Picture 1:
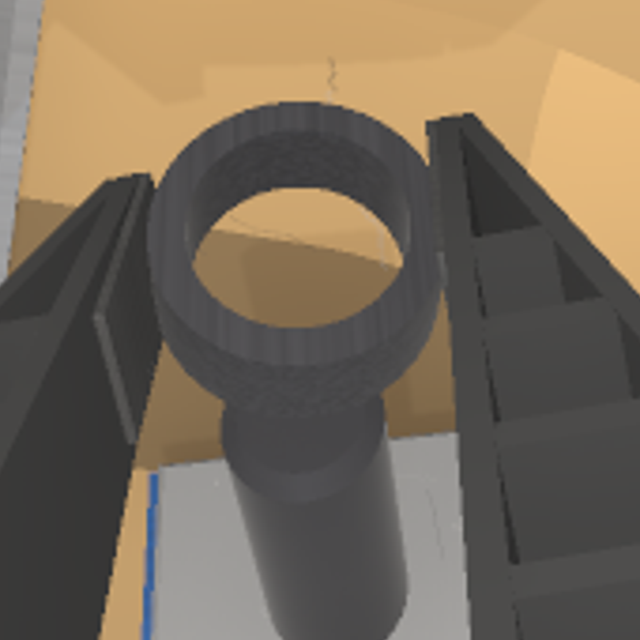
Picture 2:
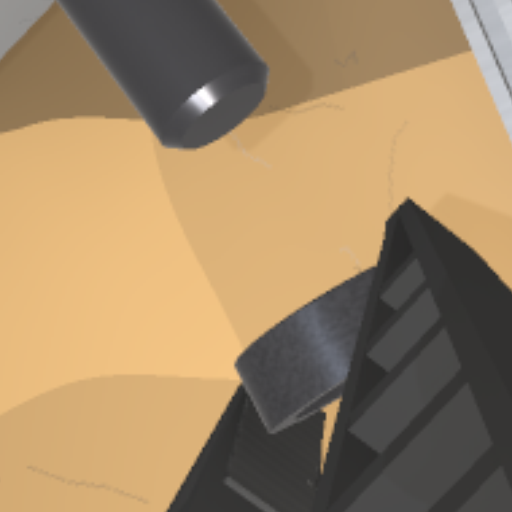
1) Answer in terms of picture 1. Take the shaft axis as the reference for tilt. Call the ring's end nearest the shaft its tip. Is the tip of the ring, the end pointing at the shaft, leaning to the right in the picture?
No
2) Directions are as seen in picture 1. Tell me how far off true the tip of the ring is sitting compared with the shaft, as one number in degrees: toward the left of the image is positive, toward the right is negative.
6°
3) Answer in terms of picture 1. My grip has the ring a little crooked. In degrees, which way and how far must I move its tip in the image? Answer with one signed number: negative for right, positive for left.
-6°
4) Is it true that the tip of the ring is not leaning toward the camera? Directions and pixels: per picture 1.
Yes
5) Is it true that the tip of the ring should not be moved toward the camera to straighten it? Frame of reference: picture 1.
No
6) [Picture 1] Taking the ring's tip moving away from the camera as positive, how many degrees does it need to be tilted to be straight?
-5°
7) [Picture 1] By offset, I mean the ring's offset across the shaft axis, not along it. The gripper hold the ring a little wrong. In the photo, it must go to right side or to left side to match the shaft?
Left side
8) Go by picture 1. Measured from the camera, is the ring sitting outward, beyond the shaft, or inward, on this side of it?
Inward
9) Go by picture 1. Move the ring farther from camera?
Yes
